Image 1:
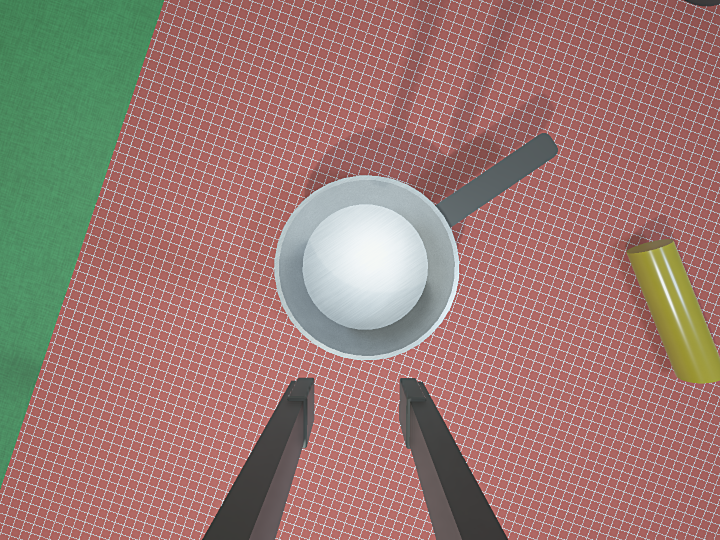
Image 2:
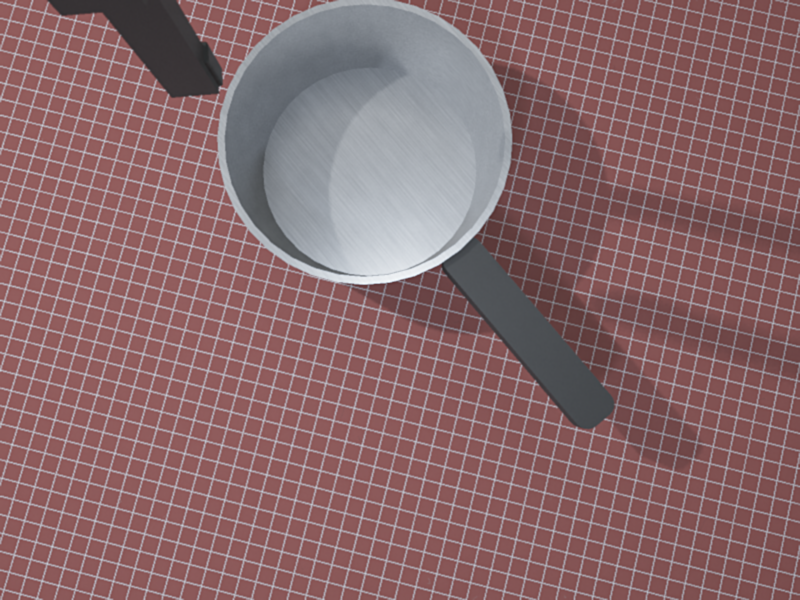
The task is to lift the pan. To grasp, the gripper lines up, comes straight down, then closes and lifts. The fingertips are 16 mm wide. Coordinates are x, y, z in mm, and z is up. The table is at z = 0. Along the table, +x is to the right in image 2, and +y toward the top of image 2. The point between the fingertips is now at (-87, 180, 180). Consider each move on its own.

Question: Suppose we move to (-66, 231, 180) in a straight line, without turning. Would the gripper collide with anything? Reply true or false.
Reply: false

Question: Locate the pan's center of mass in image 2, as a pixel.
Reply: (375, 169)

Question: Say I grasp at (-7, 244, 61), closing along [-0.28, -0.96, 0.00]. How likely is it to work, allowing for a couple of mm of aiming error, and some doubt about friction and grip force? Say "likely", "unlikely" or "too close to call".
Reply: unlikely

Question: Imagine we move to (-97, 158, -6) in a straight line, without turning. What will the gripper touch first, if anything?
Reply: The pan
